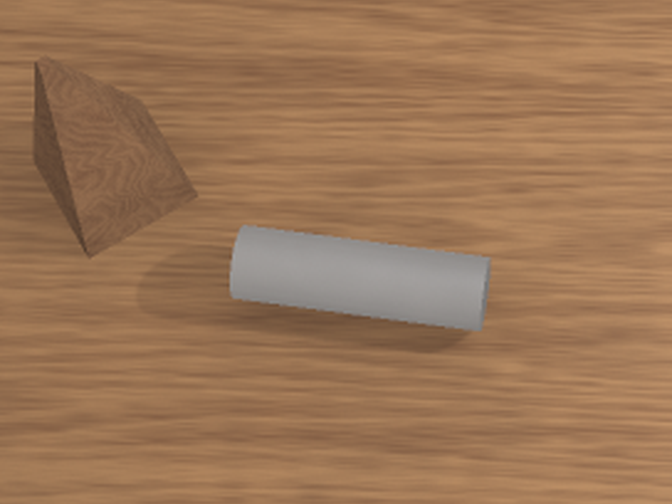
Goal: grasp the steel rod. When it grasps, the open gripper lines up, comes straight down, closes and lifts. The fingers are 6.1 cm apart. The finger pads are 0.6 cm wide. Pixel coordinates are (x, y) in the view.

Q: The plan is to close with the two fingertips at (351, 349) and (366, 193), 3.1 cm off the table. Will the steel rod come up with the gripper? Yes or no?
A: No
